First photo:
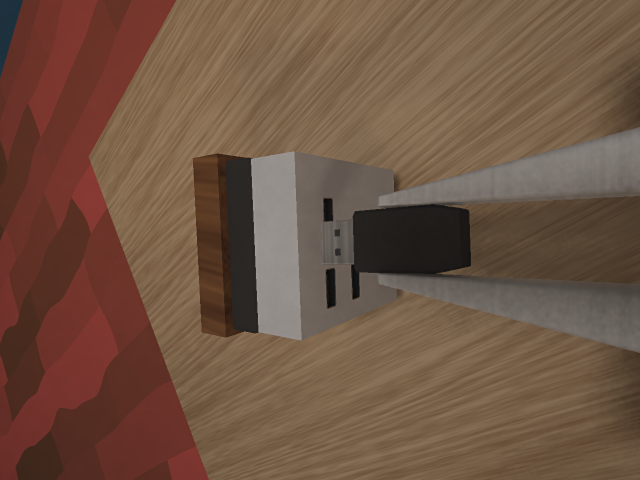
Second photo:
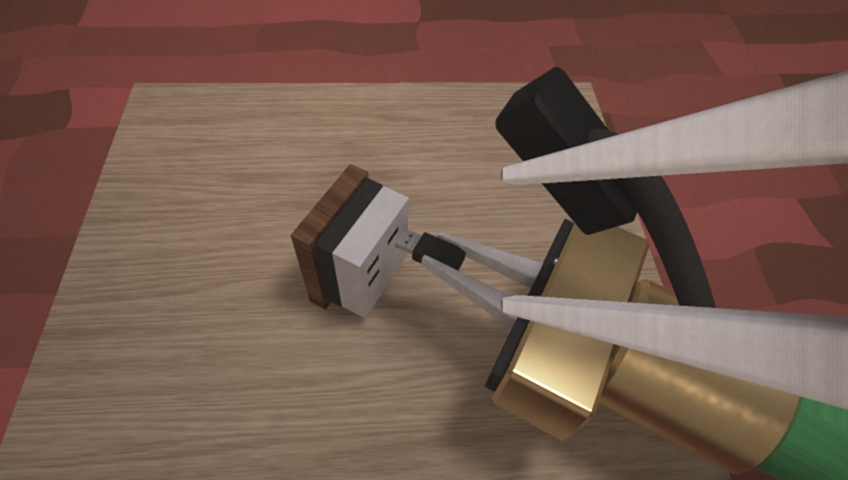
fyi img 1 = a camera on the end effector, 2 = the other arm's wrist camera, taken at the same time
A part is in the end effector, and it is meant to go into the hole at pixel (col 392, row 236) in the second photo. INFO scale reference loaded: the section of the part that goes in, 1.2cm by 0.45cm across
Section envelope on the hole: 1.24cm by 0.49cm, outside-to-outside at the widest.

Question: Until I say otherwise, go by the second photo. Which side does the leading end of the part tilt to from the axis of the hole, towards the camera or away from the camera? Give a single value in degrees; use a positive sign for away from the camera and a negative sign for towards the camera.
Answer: -1
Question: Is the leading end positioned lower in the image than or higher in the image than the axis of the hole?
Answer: Higher
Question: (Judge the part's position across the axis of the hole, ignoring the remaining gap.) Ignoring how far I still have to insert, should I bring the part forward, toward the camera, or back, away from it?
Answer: I should bring it back.
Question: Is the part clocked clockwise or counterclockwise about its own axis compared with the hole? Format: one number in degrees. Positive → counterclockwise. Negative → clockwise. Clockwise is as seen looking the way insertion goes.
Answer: -4
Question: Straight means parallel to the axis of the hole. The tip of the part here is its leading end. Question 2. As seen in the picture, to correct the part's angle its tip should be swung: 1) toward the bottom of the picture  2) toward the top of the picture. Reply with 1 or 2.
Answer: 2
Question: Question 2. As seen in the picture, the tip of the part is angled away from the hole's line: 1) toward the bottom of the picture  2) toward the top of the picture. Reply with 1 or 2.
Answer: 1
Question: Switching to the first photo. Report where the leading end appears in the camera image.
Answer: (325,243)
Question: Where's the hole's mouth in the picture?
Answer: (328,217)
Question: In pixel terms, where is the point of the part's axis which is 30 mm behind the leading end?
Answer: (426,239)
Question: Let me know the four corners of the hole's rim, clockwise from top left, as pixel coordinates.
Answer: (323,198), (332,198), (333,236), (324,236)
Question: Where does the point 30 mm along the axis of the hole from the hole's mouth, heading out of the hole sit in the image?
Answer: (415,214)
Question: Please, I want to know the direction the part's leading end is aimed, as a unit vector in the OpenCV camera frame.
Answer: [-0.80, 0.03, 0.59]
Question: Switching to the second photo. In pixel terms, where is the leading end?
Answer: (399,237)
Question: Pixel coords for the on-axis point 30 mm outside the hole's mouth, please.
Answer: (436,256)
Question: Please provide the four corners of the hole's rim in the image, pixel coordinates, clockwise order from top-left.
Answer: (397,226), (397,231), (387,245), (387,241)
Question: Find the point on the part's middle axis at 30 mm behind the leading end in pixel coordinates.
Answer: (446,257)
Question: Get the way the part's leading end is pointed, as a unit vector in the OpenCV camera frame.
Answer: [-0.90, -0.39, 0.21]
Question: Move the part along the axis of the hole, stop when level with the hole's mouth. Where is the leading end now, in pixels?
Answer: (386,231)
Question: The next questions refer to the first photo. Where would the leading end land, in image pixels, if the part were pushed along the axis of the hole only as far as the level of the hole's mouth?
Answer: (301,242)
